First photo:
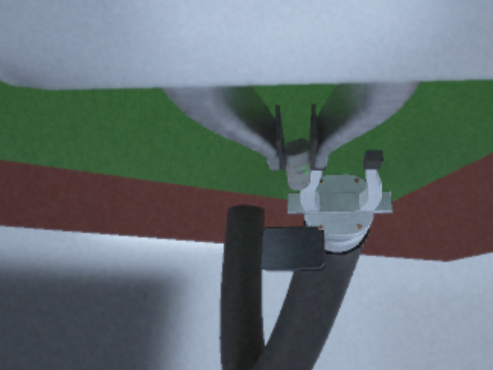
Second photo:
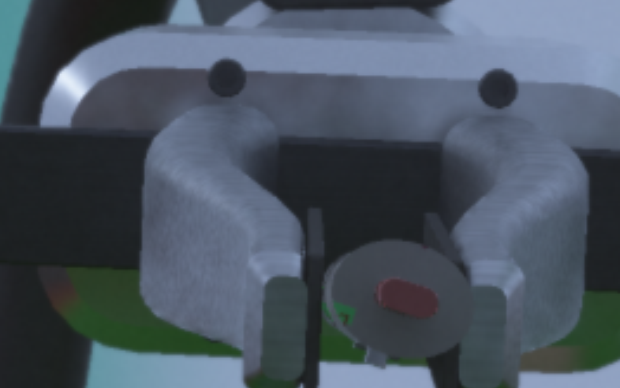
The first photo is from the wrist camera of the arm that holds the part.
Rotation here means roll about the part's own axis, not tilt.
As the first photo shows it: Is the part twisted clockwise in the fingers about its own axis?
No
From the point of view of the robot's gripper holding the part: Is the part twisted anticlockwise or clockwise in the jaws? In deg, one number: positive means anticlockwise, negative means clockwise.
16
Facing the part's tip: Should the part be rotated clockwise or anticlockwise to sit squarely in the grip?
Anticlockwise
